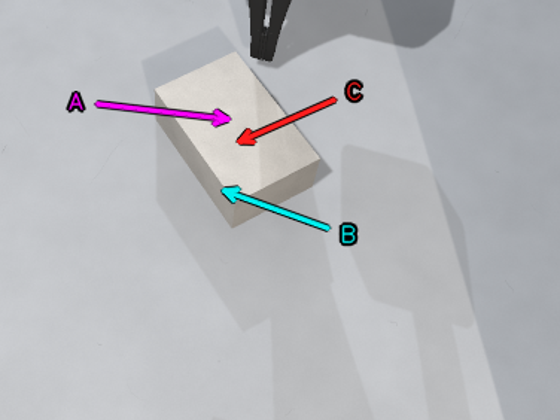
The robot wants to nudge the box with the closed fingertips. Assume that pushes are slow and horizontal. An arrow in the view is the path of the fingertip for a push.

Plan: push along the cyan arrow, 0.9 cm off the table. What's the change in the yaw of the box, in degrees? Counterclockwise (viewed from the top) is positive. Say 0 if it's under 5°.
-25
